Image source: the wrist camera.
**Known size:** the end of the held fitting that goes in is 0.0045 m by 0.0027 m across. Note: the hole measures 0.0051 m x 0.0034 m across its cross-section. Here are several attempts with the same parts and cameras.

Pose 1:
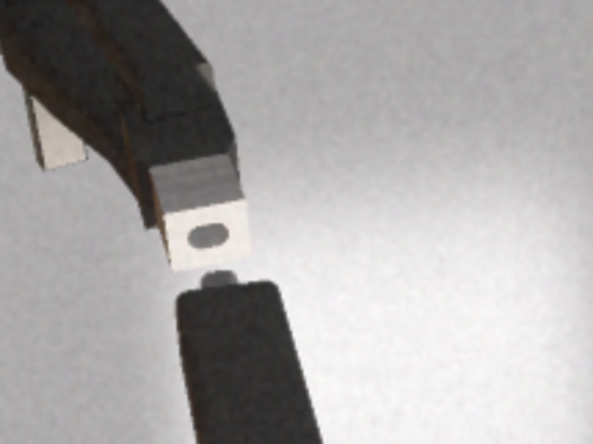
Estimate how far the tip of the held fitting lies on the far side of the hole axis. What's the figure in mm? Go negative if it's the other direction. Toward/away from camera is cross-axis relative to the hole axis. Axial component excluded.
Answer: 1.1
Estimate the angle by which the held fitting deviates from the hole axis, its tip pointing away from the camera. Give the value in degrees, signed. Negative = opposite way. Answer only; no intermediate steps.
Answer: 3.3
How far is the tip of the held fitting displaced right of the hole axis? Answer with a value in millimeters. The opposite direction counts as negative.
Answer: -0.6
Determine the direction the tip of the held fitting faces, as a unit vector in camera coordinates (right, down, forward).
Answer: [-0.11, -0.59, 0.80]

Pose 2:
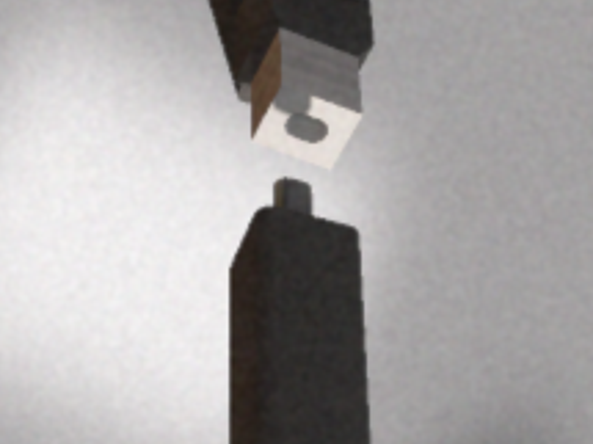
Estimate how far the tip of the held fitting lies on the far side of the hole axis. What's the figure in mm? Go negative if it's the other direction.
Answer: 3.4
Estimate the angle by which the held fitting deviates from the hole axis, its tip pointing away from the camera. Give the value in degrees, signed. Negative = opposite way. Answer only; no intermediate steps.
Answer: -3.4
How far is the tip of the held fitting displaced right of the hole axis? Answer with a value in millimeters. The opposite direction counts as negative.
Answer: -1.8
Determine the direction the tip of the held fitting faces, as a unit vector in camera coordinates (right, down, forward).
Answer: [0.03, -0.77, 0.64]
